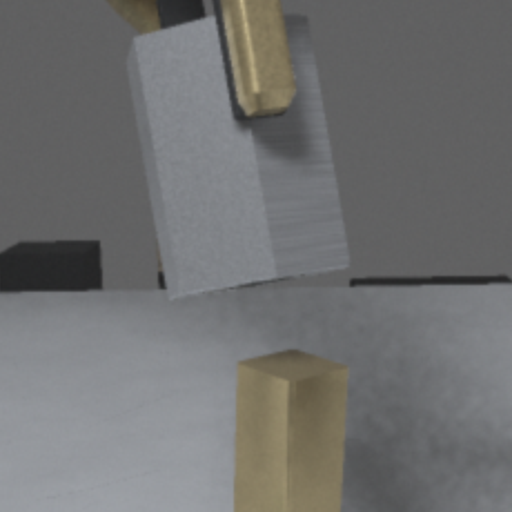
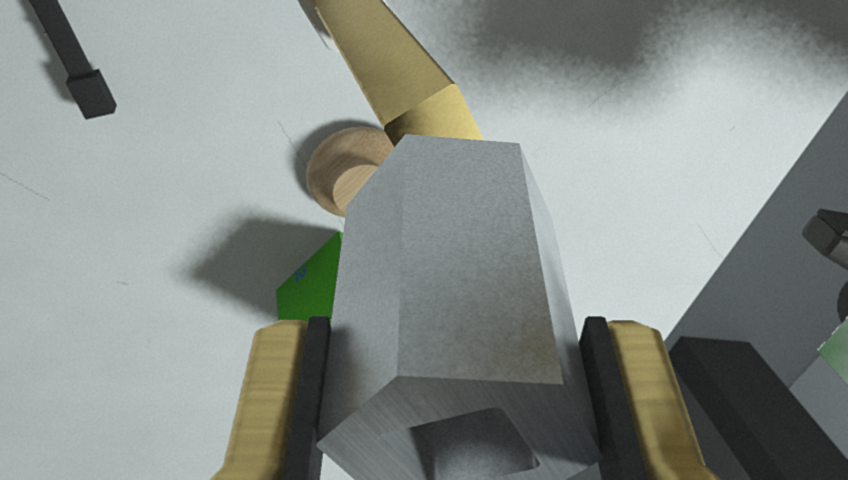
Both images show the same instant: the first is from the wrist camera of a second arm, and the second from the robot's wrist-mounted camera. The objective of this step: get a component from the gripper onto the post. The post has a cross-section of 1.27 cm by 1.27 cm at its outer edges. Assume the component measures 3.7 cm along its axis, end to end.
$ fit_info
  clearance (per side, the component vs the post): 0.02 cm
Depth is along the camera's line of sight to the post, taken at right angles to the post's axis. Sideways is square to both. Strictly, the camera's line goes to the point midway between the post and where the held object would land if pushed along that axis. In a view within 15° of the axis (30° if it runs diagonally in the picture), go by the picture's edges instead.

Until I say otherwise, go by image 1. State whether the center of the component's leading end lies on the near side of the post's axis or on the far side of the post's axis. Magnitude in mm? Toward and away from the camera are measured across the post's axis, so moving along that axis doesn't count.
Far side, 0.1 mm
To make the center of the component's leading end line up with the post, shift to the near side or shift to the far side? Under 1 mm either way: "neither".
neither
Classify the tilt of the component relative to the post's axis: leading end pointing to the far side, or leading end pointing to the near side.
Near side
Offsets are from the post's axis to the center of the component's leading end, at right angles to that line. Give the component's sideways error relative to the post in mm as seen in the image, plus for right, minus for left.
-5.8 mm
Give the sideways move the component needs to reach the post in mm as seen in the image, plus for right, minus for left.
+5.8 mm
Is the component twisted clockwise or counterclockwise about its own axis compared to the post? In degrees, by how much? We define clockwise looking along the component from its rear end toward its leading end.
Clockwise, 1 degree
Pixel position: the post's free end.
(292, 364)
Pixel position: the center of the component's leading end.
(257, 283)
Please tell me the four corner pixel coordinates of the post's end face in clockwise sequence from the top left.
(234, 362), (293, 348), (351, 366), (291, 382)
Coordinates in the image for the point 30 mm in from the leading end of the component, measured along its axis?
(222, 86)
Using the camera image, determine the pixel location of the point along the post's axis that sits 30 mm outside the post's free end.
(300, 169)
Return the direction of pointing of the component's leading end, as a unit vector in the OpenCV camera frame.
[0.17, 0.98, 0.03]
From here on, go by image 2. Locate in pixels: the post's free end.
(436, 136)
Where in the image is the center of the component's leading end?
(450, 211)
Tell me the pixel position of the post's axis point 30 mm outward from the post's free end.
(514, 249)
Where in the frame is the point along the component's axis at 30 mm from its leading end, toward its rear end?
(458, 391)
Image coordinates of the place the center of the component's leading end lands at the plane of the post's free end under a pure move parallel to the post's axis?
(424, 169)
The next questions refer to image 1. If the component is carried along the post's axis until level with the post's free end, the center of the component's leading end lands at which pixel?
(255, 363)
